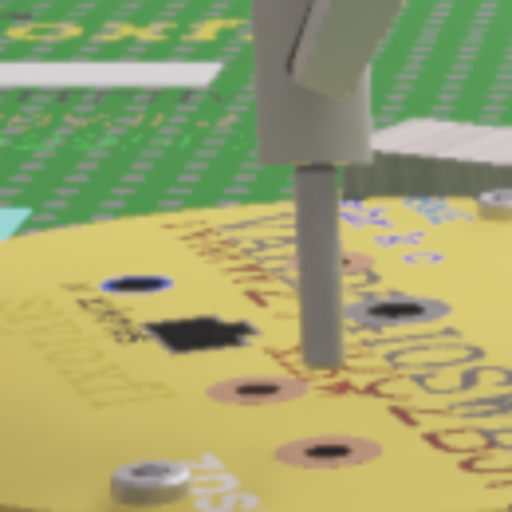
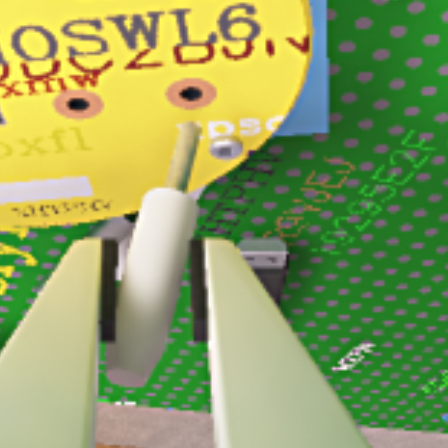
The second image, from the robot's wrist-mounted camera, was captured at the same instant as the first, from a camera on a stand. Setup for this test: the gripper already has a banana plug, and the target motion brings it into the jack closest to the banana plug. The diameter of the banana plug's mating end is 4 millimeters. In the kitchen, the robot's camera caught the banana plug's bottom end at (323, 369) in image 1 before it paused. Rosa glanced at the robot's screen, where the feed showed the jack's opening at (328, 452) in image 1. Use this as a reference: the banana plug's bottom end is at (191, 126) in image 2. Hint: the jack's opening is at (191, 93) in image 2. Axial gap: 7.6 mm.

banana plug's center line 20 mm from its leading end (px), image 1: (314, 141)
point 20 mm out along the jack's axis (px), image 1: (315, 232)
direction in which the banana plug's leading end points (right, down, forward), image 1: [0.02, 0.99, 0.13]
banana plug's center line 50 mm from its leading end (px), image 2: (128, 367)
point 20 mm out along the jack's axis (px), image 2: (193, 183)
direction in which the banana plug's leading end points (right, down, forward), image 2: [0.22, -0.84, 0.49]
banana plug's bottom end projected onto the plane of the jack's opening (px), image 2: (190, 93)
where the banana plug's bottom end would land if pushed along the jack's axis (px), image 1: (328, 451)
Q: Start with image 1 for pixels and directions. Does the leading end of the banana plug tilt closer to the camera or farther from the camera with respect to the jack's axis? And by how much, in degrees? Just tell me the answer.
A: closer, 13.2 degrees
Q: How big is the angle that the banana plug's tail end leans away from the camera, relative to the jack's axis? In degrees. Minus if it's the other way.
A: +13.2
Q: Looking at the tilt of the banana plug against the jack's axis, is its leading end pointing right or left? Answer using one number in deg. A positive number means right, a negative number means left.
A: -1.0
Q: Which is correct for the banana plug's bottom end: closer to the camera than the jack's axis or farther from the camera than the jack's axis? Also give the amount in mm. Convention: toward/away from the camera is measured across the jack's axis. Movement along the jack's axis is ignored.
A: 0 mm
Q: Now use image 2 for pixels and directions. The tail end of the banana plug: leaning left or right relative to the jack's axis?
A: left
